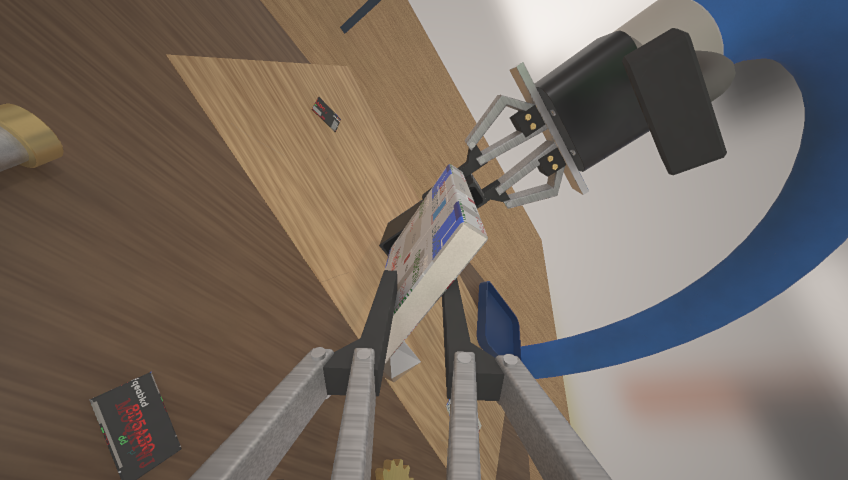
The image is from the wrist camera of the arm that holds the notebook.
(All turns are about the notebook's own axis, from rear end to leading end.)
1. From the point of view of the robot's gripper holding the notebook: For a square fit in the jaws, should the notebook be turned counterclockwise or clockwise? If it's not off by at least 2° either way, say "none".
Counterclockwise
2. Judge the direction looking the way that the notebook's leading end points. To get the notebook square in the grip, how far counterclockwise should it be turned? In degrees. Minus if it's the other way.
31
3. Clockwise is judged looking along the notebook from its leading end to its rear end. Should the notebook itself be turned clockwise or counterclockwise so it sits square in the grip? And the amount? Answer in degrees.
Clockwise, 31°
